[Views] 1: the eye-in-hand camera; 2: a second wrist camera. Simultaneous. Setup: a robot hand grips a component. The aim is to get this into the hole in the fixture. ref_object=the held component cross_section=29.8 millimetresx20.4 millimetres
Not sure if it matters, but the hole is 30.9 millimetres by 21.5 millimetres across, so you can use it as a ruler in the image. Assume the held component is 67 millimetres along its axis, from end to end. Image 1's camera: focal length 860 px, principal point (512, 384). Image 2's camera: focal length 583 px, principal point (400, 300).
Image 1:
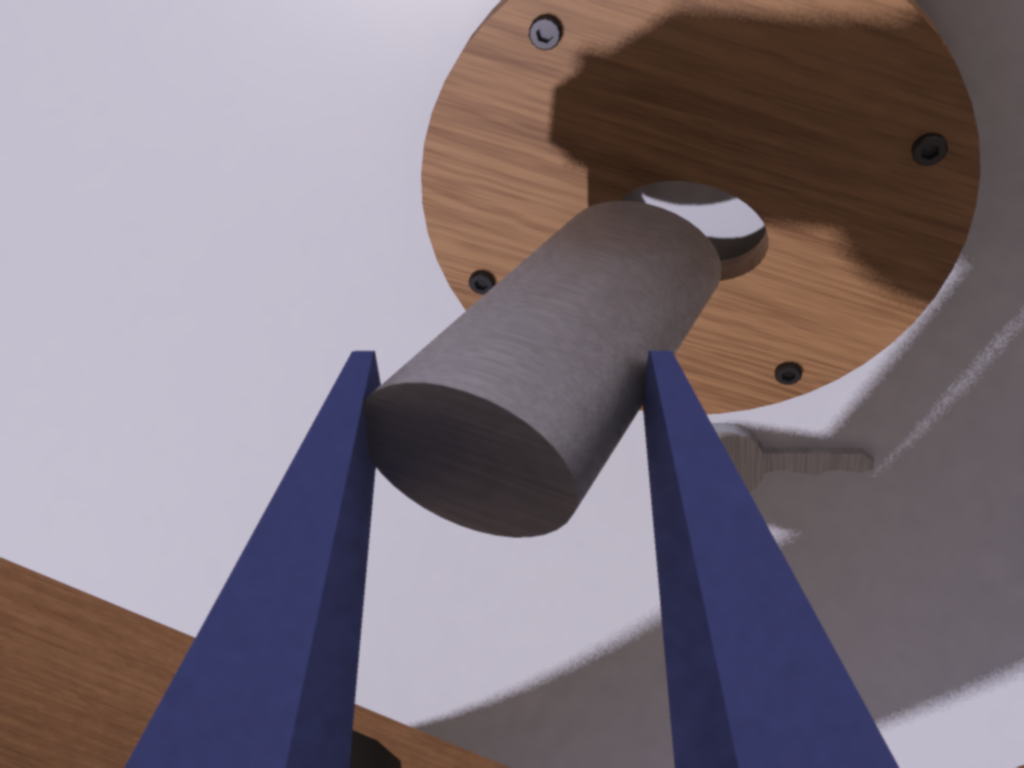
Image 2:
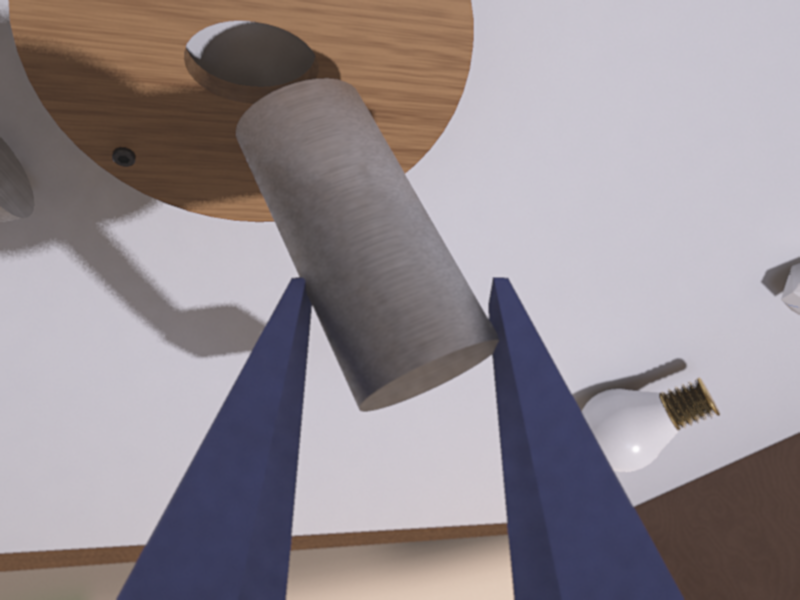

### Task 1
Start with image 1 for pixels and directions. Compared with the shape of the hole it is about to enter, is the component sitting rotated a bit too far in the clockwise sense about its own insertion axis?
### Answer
No

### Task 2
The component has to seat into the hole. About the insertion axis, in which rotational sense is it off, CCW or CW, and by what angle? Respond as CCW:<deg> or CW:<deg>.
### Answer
CCW:12

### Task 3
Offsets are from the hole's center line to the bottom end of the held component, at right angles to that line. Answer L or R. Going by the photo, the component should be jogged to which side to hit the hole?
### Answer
R

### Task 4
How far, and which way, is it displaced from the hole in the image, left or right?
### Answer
8.8 mm left

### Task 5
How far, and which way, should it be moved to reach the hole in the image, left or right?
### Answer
8.8 mm right

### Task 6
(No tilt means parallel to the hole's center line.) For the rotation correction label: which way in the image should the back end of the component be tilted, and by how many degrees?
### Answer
Right, 15°

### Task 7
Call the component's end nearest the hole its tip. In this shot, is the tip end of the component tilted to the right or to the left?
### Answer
It's tilted to the right.

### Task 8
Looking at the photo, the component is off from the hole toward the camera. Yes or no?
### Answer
Yes

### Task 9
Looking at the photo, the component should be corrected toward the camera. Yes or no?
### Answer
No

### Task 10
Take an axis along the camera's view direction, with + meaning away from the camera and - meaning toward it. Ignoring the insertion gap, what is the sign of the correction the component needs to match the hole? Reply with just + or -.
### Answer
+

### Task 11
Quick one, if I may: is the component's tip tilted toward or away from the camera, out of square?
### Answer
Away

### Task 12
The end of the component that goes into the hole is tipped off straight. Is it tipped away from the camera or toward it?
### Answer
away
